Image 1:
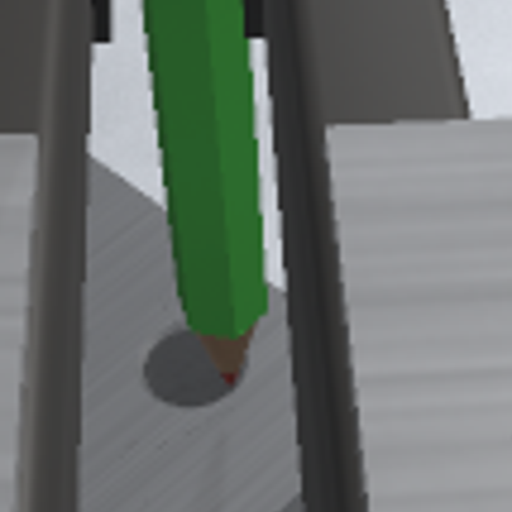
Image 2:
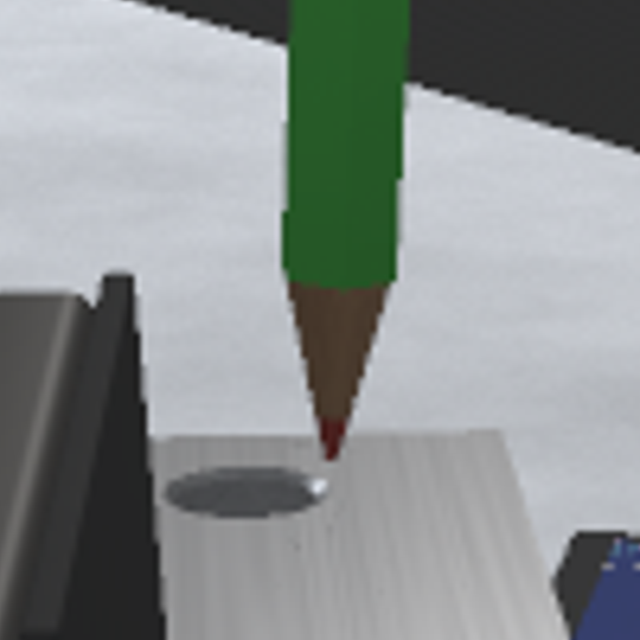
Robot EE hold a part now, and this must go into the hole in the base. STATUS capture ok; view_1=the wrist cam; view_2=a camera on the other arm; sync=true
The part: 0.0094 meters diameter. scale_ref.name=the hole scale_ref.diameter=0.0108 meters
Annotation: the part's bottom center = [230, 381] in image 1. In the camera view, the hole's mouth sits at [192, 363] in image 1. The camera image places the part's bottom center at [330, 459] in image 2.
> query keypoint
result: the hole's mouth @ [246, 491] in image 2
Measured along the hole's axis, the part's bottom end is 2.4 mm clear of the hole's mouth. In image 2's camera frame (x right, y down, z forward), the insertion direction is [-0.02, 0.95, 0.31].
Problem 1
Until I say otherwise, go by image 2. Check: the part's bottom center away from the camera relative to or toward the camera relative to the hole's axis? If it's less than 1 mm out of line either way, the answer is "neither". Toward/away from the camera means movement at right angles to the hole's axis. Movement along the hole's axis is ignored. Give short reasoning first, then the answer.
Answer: Image 2: bottom at [330, 459], hole at [246, 491]
Image 1: bottom at [230, 381], hole at [192, 363]
Let g be the gap along the axis, d the offset away from image 2's camera, and s the offset to the right in image 2
s ≈ 6.3 mm
In image 2 it looks 2.3 mm out along the axis: 0.95 g + 0.32 d = 2.3
In image 1 it looks 3.7 mm across the axis (right is positive): 0.82 d + 0.57 s = 3.7
Solving: g = 2.4 mm, d = 0.1 mm
Answer: neither
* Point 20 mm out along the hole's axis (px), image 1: [173, 248]
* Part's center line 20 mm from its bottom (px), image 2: [341, 198]
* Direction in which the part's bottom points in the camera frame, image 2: [-0.06, 0.95, 0.31]
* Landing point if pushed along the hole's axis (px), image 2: [331, 490]
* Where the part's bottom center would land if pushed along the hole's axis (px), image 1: [232, 394]

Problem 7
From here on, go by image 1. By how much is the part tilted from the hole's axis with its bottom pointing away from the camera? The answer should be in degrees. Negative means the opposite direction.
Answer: +2

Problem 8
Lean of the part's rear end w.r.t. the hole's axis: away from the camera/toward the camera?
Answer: Toward
